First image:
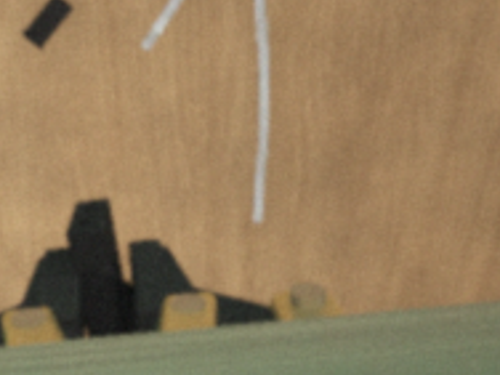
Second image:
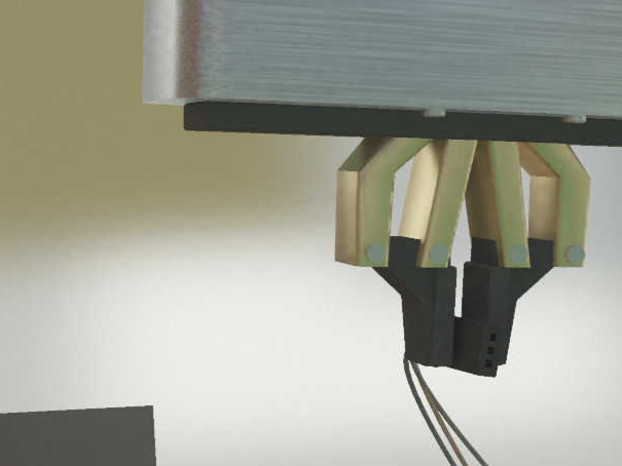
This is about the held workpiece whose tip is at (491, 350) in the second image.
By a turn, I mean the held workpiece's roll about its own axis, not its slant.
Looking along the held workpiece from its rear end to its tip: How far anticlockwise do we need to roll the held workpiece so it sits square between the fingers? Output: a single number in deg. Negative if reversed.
-8
